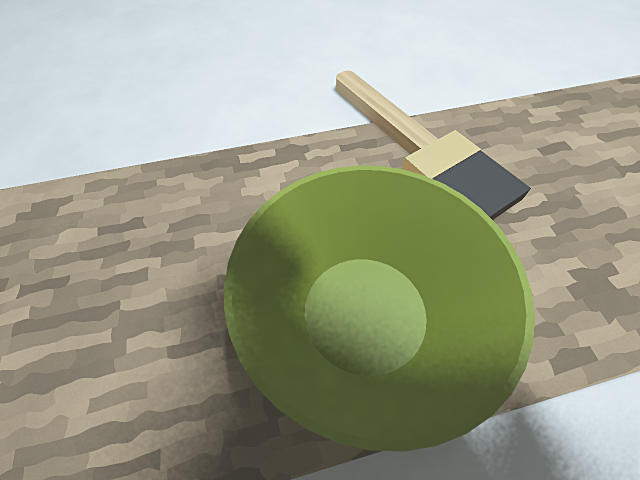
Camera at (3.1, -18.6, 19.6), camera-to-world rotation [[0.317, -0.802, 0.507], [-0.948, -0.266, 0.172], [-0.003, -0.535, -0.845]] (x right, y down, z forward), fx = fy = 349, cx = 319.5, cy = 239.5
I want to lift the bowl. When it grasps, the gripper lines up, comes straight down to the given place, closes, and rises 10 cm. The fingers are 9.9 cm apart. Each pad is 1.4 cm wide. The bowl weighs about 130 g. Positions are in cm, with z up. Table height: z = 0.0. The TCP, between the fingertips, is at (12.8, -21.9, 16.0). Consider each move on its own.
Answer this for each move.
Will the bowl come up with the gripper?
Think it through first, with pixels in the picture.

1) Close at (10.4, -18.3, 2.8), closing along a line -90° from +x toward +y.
Open fingertips: (271, 272) and (458, 328)
Their height above the table: 2.8 cm
Way in: a finger hits the bowl at (249, 265).
Answer: No.

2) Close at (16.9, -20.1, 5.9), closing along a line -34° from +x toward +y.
Open fingertips: (360, 224) and (490, 137)
Their height above the table: 5.9 cm
Way in: clear.
Between the pads: nothing. They close 0.8 cm short of it.
Answer: No.
